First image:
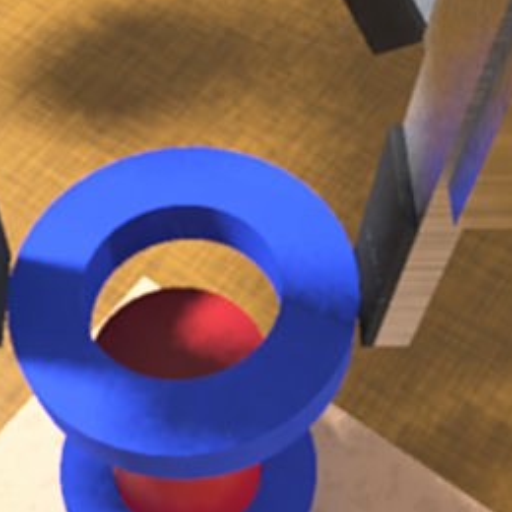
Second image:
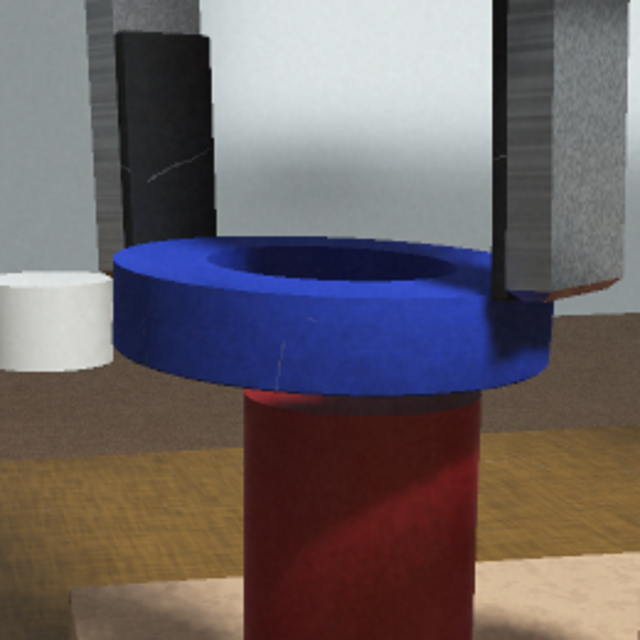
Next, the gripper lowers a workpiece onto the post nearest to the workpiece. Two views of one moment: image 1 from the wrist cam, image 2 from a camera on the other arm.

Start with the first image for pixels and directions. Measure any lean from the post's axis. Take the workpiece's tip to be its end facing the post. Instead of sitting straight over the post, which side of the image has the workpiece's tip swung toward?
Right

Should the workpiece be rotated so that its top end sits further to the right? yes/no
yes

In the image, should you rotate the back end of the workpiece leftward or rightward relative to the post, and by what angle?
Rightward, 3°

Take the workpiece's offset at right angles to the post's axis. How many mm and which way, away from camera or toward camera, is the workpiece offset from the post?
4.3 mm away from the camera.

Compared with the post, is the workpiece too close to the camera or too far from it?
Too far

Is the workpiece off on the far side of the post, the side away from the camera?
Yes

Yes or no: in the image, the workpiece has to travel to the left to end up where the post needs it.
Yes

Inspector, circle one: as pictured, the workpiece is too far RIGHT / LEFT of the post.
Right
